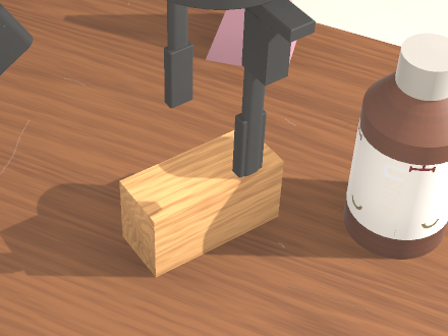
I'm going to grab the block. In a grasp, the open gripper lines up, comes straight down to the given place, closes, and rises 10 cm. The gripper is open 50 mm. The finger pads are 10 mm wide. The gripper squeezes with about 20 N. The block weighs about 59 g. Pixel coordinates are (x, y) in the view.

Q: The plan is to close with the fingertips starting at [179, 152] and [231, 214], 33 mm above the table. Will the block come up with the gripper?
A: Yes.
